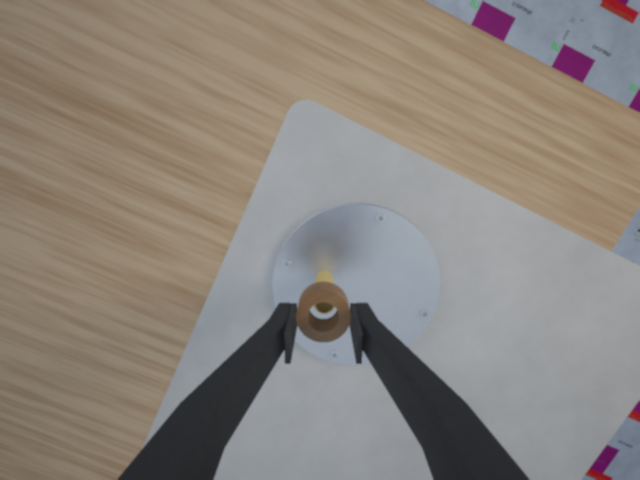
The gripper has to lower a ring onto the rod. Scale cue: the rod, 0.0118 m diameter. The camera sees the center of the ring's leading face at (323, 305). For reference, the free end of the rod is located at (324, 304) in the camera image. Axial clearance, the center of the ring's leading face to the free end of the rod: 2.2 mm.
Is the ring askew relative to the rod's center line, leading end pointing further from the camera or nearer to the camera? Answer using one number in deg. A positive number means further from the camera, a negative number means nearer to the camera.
0

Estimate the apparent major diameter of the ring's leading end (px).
50 px

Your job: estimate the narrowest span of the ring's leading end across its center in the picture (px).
47 px

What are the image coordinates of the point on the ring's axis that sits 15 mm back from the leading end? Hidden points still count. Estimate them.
(323, 316)

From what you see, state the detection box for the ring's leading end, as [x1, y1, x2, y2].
[298, 281, 348, 328]

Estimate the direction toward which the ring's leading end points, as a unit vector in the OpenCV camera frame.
[0.00, -0.19, 0.98]

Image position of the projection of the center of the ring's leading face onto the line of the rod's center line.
(324, 306)

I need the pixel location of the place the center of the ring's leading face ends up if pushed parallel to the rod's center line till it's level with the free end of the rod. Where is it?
(323, 303)
